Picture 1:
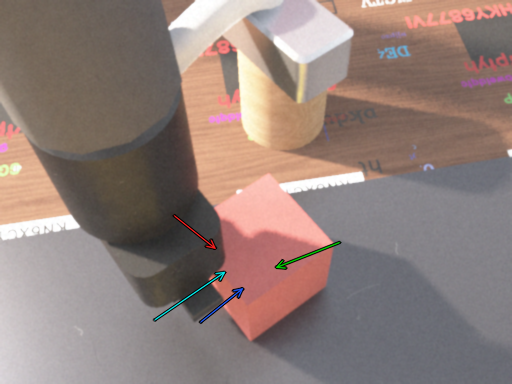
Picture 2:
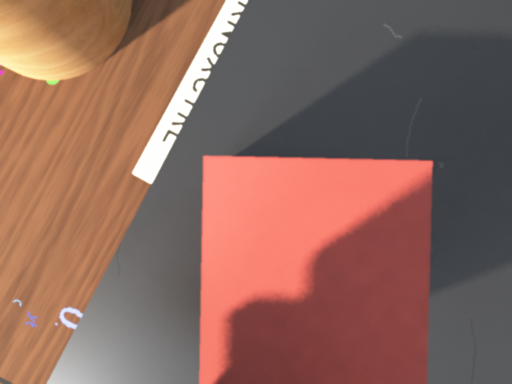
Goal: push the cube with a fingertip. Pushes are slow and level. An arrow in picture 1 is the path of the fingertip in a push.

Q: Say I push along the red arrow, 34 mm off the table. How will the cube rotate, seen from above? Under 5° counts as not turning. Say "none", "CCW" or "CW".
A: CCW

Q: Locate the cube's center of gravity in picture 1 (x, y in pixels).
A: (259, 258)
